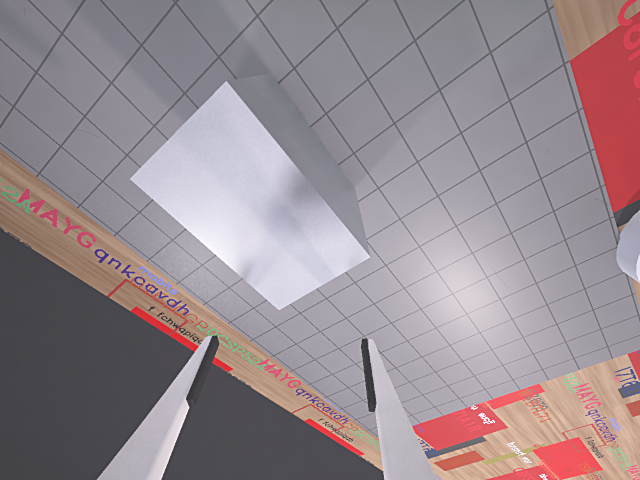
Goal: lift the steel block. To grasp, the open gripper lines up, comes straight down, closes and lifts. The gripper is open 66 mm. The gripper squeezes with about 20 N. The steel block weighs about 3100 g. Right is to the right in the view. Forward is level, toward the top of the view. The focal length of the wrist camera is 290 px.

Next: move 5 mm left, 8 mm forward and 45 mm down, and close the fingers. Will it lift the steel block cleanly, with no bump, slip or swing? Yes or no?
No

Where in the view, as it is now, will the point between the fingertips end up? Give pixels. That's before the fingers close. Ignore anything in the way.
[289, 267]

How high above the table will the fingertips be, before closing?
56 mm

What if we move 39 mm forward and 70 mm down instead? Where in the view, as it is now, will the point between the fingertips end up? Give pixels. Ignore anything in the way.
[299, 201]

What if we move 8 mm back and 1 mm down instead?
[290, 350]

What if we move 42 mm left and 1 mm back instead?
[199, 340]

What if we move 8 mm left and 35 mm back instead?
[279, 385]

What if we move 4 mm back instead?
[290, 346]

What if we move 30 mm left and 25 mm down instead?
[238, 302]

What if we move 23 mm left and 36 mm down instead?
[256, 288]

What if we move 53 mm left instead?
[175, 338]
